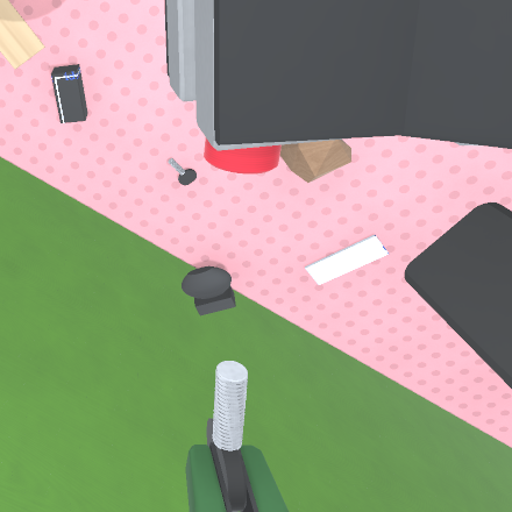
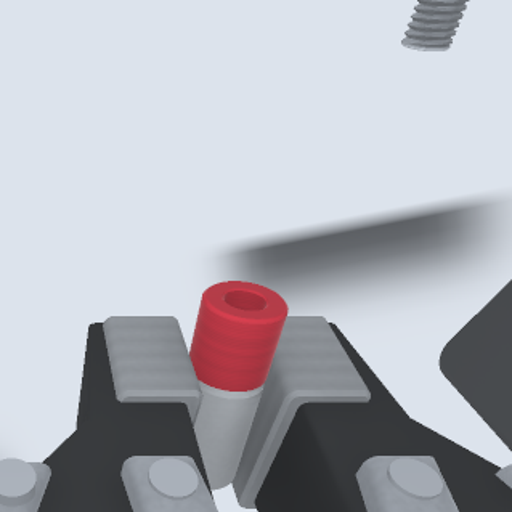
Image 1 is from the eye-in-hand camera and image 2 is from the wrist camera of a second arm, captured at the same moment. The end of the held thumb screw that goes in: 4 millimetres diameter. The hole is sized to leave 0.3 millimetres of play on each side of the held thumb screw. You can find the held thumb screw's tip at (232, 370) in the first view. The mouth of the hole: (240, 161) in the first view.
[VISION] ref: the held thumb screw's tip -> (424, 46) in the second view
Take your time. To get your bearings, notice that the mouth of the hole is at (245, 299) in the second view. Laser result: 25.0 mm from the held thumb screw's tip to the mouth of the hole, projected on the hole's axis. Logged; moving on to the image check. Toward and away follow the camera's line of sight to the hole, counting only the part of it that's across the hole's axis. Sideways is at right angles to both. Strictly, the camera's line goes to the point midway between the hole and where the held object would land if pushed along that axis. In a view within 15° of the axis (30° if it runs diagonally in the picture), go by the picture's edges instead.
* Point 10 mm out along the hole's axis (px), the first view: (231, 229)
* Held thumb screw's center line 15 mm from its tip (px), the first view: (226, 455)
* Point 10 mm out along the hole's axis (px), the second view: (268, 213)
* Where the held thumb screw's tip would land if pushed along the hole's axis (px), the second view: (333, 295)
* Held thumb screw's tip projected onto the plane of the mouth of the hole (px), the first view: (257, 194)
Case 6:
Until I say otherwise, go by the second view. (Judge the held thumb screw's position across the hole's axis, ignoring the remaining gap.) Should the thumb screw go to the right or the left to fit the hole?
It should go to the left.
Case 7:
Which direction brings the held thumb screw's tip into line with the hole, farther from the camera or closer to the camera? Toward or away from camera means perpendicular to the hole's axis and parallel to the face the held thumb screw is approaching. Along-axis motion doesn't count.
Closer
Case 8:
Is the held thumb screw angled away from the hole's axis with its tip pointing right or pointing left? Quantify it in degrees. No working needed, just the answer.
Left, 1°
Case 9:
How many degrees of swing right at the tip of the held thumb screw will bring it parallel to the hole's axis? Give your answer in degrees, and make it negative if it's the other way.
1
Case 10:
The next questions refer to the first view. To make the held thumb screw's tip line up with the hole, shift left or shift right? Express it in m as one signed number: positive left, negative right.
0.0025
